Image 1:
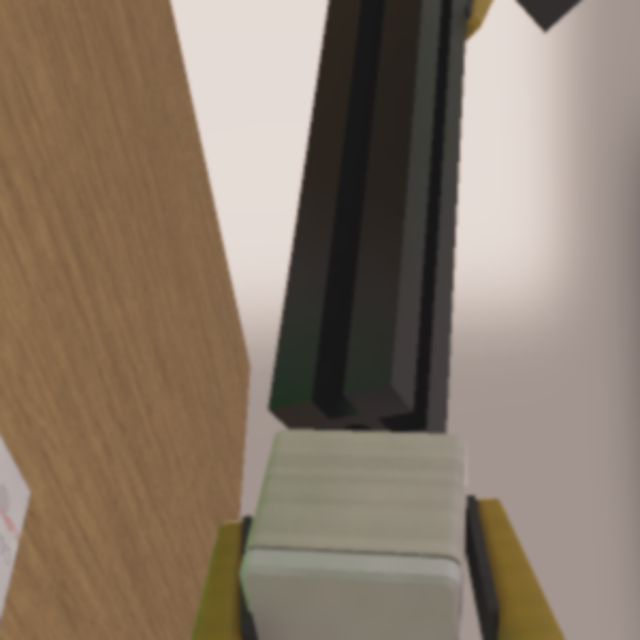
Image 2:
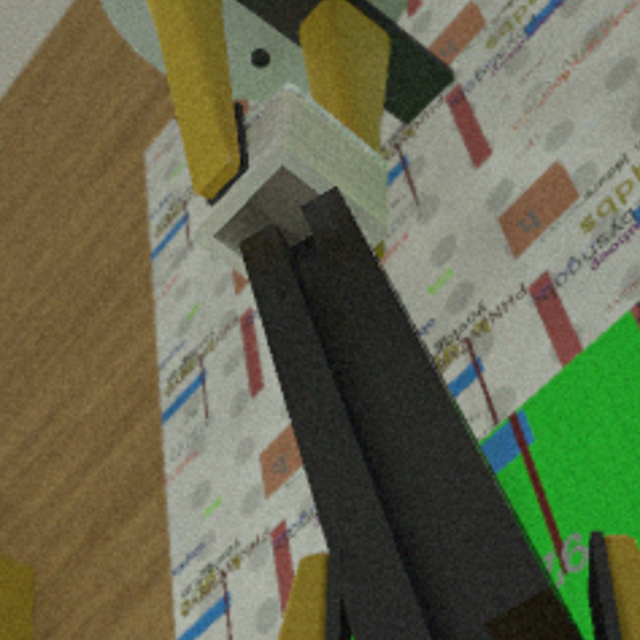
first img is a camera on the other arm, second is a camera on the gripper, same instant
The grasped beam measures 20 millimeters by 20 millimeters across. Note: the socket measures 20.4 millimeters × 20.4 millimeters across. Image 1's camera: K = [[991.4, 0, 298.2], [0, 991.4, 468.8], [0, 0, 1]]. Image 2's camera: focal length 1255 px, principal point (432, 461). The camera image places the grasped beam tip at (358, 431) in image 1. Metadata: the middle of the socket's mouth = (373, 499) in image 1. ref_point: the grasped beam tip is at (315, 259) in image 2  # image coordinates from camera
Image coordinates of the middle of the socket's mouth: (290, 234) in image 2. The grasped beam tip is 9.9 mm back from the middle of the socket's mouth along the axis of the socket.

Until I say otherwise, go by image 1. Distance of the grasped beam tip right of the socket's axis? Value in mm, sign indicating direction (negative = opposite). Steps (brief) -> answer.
Tip at (358, 431), socket at (373, 499)
Gap along the axis ≈ 9.9 mm
Pushed straight in, it lands at (350, 478)
Its miss has a component of 25.8 px left
Scale that way ≈ 6.96 px/mm
Offset = 25.8 / 6.96 = 3.7 mm
So: -3.7

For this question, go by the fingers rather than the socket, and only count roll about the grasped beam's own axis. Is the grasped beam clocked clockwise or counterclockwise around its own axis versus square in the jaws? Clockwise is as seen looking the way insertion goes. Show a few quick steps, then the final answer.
Across its tip, its midline runs from (300, 441) to (420, 420)
Square in the fingers, that would run from (316, 452) to (404, 408)
So it's rolled about 23° counterclockwise
So: Counterclockwise

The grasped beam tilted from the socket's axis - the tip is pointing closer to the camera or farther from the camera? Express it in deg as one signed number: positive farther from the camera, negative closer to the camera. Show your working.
Tip at (358, 431)
50 mm back along its center line: (382, 181)
If it were straight, that would be at (388, 247)
The difference has a component of 70.9 px closer to the camera
At about 4.95 px/mm, that's 70.9 / 4.95 = 14.3 mm
Its back end leans asin(14.3 / 50) = 17° that way, so its tip points farther from the camera
So: 17

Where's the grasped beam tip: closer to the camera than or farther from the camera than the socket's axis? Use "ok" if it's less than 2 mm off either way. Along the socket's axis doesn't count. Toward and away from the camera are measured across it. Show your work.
Image 1: tip at (358, 431), socket at (373, 499)
Image 2: tip at (315, 259), socket at (290, 234)
Let g be the gap along the axis, d the offset away from image 1's camera, and s the offset to the right in image 1
s ≈ -3.7 mm
In image 1 it looks 9.7 mm out along the axis: 0.73 g - 0.68 d - 0.01 s = 9.7
In image 2 it looks 4.0 mm out along the axis: 0.55 g + 0.76 d - 0.36 s = 4.0
Solving: g = 9.9 mm, d = -3.6 mm
So: Closer

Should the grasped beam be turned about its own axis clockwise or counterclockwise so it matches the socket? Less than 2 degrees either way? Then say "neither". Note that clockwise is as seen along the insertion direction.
Counterclockwise

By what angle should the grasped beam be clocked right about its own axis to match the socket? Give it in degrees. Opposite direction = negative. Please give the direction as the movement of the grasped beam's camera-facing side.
21

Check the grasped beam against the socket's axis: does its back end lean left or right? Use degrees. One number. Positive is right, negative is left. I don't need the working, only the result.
-3
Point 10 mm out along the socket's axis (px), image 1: (380, 451)
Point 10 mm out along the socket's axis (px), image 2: (287, 264)
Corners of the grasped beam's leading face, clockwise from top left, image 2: (238, 243), (336, 185), (388, 276), (294, 330)
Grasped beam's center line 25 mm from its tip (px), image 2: (338, 316)
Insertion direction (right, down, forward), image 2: [-0.03, -0.68, 0.73]
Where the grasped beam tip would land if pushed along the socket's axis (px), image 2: (317, 229)
